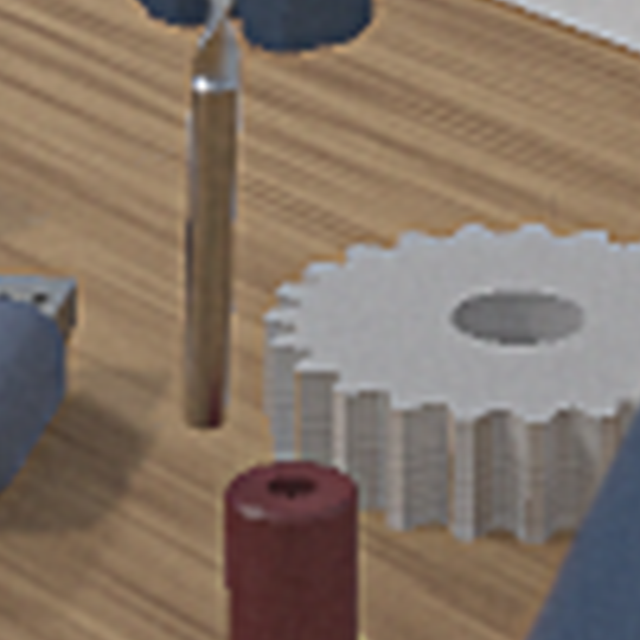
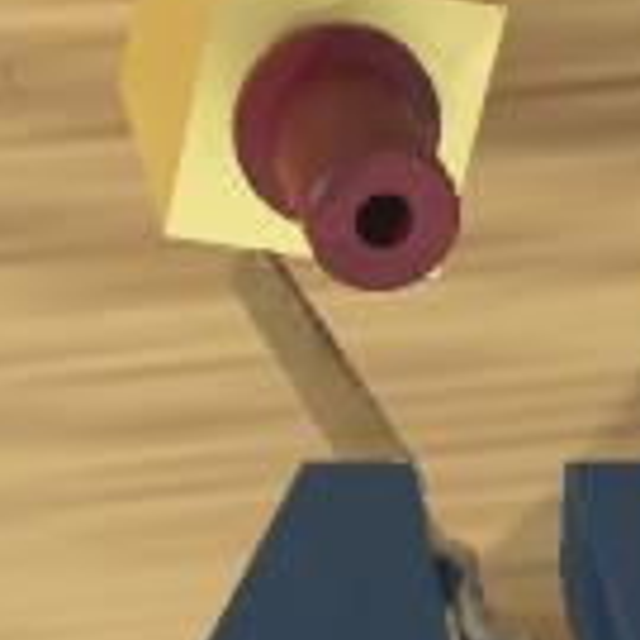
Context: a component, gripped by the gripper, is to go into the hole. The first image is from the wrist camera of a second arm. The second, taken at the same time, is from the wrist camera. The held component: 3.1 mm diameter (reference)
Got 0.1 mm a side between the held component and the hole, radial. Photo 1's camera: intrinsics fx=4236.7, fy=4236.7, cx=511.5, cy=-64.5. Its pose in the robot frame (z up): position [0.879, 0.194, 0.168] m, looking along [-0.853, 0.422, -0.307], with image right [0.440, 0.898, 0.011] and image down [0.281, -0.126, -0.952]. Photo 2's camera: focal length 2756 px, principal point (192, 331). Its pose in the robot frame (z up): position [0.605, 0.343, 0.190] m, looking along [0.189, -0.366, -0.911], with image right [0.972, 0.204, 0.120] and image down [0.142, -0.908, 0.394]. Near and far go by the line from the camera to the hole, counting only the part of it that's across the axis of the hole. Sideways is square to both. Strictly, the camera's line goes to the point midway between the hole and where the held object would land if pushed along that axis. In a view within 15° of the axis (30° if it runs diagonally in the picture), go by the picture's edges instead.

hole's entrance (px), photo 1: (292, 486)
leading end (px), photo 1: (204, 421)
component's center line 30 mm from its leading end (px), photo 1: (217, 19)
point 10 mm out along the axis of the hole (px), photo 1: (291, 347)
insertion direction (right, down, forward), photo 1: [-0.01, 0.95, 0.31]
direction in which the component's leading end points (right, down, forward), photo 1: [-0.06, 0.91, 0.42]
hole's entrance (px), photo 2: (384, 221)
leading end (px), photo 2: (254, 271)
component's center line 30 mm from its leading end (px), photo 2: (424, 533)
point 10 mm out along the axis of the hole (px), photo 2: (418, 289)
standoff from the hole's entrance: 2.4 mm
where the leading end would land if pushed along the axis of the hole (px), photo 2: (249, 255)
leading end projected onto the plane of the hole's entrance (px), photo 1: (205, 453)
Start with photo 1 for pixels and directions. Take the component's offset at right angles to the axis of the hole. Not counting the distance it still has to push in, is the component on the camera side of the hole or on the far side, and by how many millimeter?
On the far side, 5.4 mm.
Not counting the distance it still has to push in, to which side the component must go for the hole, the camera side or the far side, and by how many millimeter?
To the camera side, 5.4 mm.
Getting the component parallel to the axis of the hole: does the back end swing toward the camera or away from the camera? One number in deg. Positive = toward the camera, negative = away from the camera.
-7
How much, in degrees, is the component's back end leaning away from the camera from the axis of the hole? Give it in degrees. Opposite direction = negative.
-7
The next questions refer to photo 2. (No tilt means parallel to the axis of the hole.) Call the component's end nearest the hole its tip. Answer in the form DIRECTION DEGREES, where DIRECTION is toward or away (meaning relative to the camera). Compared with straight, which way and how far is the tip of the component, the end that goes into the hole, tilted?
toward 5
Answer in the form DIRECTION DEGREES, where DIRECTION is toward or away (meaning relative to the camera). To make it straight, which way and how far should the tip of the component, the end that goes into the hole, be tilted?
away 5
